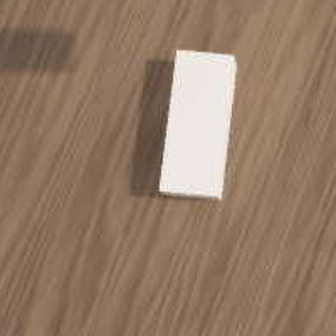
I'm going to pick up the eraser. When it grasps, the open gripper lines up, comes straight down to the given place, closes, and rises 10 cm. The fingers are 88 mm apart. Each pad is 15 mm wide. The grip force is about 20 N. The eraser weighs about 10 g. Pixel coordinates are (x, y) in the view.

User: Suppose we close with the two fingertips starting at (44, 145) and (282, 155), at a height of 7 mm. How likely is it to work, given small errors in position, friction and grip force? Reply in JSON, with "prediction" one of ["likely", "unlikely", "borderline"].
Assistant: {"prediction": "likely"}
